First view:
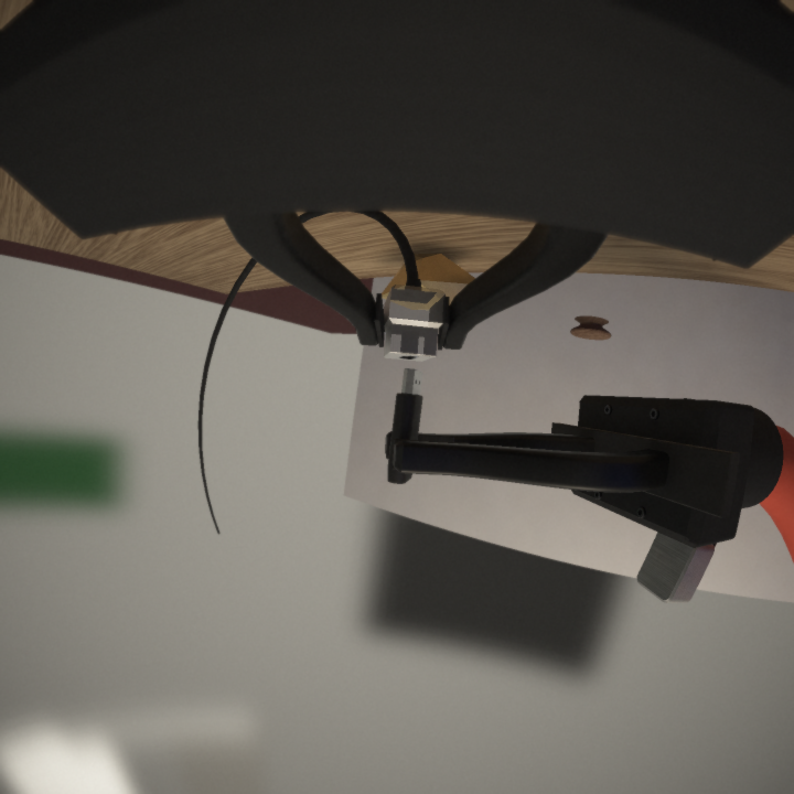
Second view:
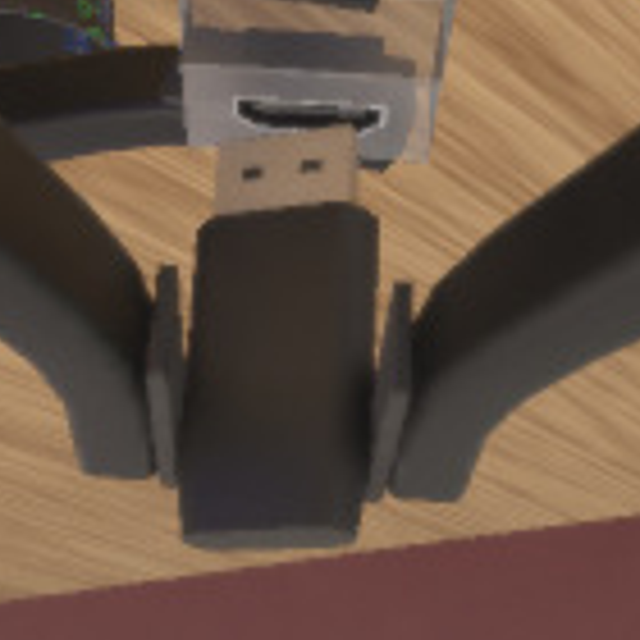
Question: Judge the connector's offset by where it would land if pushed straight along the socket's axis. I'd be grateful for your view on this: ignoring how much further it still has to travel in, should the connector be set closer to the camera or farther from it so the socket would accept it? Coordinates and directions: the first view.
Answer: farther
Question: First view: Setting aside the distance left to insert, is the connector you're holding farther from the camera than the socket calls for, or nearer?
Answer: Nearer
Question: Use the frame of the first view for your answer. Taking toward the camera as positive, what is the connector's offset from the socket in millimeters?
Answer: 1.2 mm
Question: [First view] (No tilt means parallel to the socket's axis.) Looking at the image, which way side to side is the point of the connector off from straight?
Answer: Right
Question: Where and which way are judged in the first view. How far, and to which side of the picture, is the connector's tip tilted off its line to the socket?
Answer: 2.2° to the right
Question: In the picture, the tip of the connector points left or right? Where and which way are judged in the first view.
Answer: right
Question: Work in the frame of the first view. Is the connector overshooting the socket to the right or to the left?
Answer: right
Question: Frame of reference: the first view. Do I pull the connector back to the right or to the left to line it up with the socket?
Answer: left
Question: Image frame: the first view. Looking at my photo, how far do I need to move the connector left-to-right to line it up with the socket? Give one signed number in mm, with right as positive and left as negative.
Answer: -2.4 mm
